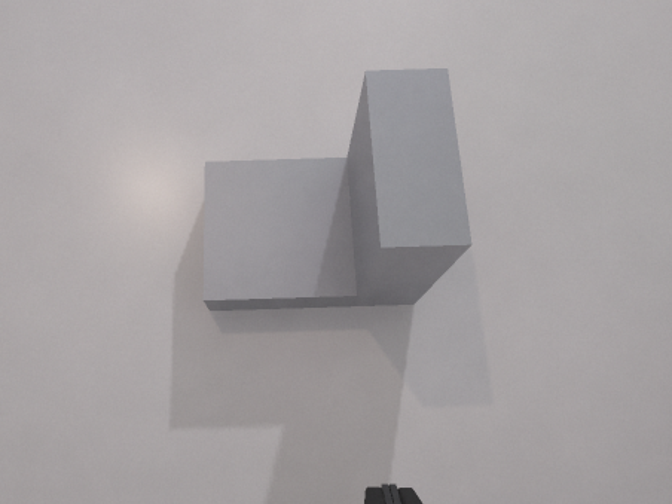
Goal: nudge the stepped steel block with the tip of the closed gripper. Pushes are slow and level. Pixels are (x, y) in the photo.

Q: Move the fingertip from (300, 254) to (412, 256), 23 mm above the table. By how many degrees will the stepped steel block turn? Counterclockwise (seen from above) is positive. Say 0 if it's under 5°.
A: 34
